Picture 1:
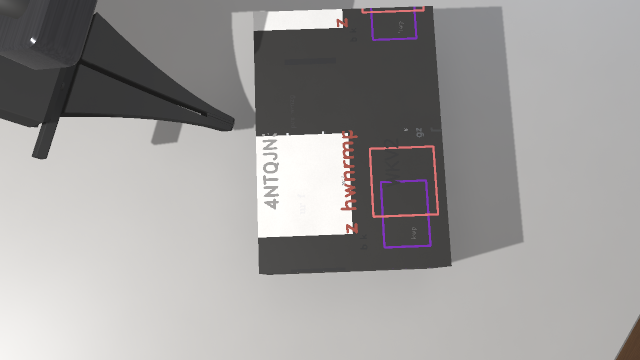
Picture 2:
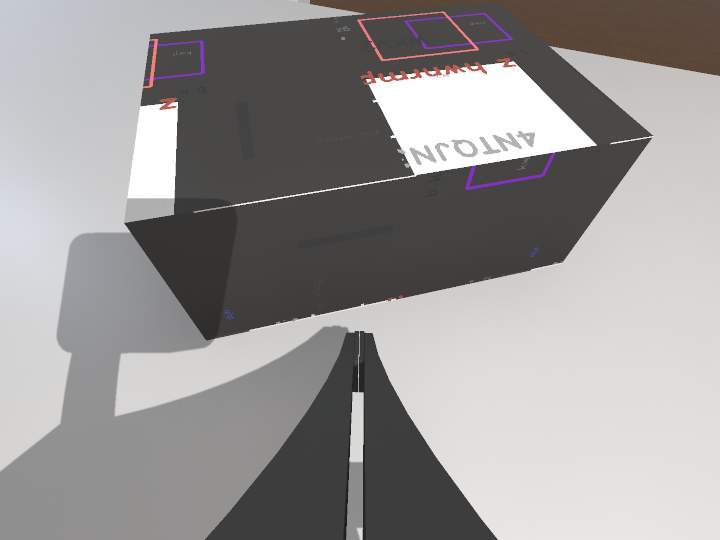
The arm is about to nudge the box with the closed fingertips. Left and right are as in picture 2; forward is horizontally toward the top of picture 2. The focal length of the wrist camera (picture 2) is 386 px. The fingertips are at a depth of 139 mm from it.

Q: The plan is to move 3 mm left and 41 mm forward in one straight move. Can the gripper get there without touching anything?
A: No

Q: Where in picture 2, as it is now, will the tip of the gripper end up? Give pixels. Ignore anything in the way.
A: [351, 255]

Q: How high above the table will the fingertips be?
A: 13 mm

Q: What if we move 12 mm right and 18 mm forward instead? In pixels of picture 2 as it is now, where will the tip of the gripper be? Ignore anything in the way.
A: [390, 302]
